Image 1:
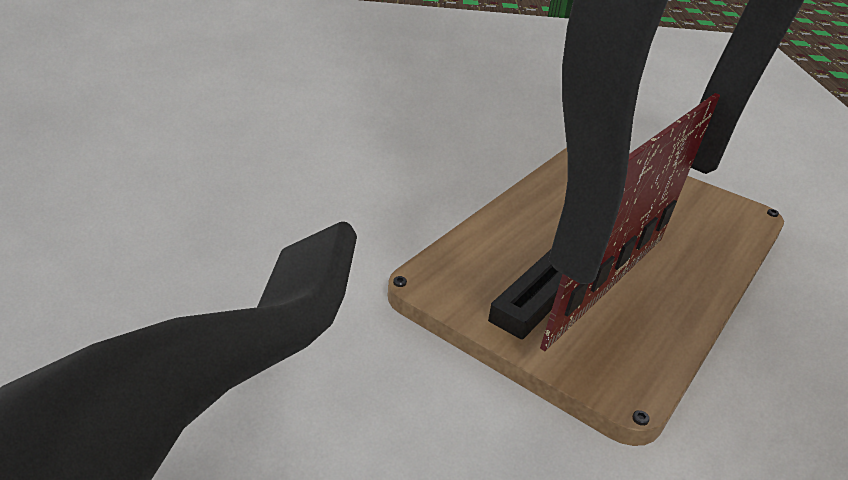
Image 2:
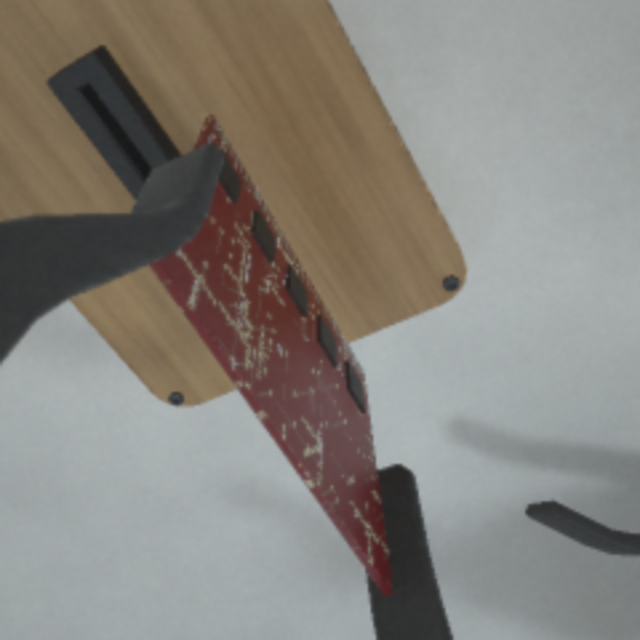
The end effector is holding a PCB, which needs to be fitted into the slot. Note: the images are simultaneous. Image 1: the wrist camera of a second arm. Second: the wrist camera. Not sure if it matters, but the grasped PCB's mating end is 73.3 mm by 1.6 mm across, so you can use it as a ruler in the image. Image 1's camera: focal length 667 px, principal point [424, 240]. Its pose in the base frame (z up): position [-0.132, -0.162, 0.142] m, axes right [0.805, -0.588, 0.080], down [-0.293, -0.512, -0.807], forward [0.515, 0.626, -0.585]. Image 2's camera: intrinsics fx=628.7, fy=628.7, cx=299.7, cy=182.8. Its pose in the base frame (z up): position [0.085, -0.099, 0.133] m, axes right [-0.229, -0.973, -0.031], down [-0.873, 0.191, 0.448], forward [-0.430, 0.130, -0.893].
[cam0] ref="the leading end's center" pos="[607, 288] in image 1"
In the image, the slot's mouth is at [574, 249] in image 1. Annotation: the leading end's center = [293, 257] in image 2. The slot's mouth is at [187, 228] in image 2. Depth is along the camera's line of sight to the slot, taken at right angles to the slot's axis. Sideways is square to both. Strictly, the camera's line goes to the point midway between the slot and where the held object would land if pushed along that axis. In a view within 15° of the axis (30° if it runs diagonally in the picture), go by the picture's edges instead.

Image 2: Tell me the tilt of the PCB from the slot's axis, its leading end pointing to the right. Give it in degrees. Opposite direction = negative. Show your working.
Leading end at [293, 257]
50 mm back along its center line: [289, 439]
If it were straight, that would be at [279, 443]
The difference has a component of 8.8 px to the right
At about 6.69 px/mm, that's 8.8 / 6.69 = 1.3 mm
Its rear end leans asin(1.3 / 50) = 1° that way, so its leading end points to the left
=> -1
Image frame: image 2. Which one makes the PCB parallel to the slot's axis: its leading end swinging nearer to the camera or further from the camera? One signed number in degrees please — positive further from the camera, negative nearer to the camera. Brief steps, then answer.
If it were straight, the PCB would be seen about 33° from end-on
It's seen about 32° from end-on
Its rear end leans 33 - 32 = 1° nearer to the camera, so its leading end points further from the camera
=> -1
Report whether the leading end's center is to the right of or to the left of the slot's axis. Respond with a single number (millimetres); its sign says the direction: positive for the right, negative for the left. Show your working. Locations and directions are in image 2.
Leading end at [293, 257], slot at [187, 228]
Gap along the axis ≈ 3.6 mm
Pushed straight in, it lands at [293, 248]
Its miss has a component of 108.6 px to the right
Scale that way ≈ 4.48 px/mm
Offset = 108.6 / 4.48 = 24.2 mm
=> 24.2
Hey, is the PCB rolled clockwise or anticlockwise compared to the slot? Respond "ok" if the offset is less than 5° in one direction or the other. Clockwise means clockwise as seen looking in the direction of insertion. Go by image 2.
ok
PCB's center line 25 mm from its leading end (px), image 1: [632, 220]
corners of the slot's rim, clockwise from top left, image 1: [514, 301], [616, 205], [622, 207], [521, 305]
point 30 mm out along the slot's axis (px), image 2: [155, 314]
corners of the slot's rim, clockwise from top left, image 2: [80, 94], [90, 88], [275, 339], [266, 343]
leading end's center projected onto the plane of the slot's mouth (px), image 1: [604, 297]
